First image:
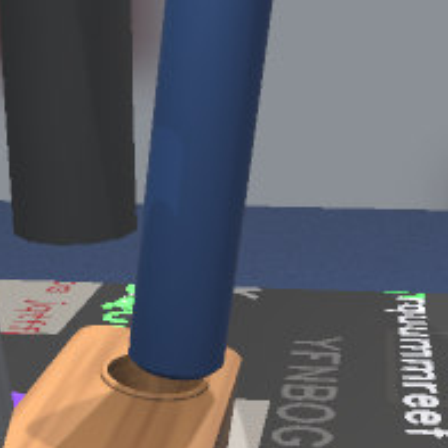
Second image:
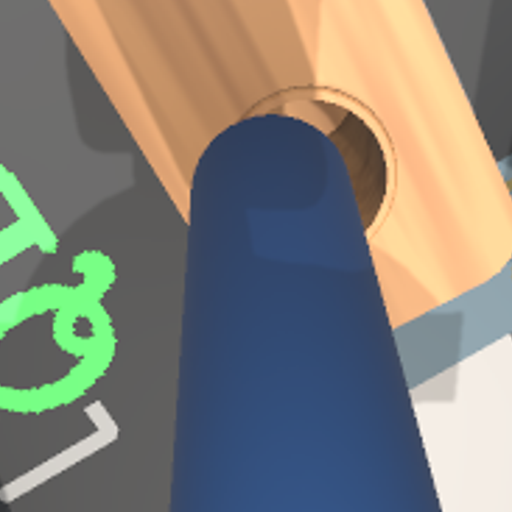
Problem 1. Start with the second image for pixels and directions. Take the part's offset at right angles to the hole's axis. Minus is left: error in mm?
-5 mm
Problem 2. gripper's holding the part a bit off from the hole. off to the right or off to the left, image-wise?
to the left
